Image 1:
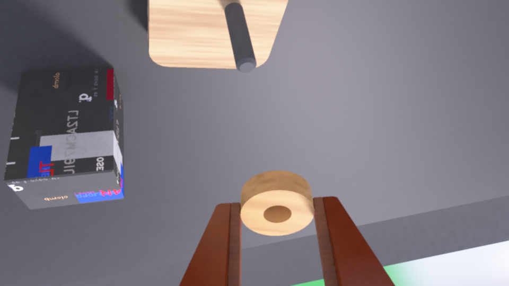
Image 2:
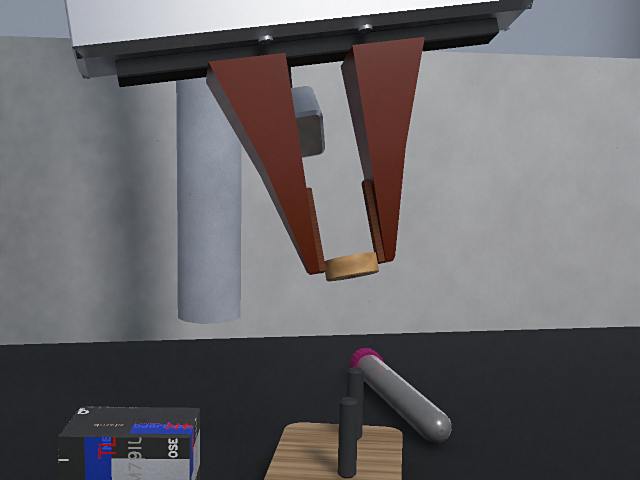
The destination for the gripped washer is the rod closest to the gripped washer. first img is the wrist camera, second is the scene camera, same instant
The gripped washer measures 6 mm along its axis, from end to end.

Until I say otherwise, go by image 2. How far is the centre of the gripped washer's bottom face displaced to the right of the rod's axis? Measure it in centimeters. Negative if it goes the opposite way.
0.03
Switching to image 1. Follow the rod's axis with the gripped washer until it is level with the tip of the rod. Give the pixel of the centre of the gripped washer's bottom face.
[247, 69]
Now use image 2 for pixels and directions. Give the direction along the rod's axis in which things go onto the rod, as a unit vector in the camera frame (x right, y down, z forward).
[-0.02, 0.99, 0.15]
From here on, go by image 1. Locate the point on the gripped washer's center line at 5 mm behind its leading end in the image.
[277, 209]
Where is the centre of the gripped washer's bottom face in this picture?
[276, 193]
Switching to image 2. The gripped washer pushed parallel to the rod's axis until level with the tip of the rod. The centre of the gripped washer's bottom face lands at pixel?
[349, 400]
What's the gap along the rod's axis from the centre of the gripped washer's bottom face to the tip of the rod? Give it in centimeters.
4.28 cm
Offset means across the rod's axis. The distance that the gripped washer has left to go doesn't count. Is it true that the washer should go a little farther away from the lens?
Yes
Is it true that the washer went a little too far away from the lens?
No
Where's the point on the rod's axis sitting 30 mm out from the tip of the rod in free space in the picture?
[351, 313]
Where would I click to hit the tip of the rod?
[348, 399]
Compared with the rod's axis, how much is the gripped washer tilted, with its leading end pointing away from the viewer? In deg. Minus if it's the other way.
-14
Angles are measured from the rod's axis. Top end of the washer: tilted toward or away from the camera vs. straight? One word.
away
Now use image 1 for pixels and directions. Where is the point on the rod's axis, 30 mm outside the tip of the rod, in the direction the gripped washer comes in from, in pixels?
[265, 149]
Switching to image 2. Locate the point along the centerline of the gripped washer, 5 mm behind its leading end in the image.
[350, 261]
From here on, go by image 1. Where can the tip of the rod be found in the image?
[246, 67]
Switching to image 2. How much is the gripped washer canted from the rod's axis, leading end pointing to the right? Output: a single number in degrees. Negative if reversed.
12
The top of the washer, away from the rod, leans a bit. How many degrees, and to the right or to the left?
12° to the left
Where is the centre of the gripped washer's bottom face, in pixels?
[352, 276]
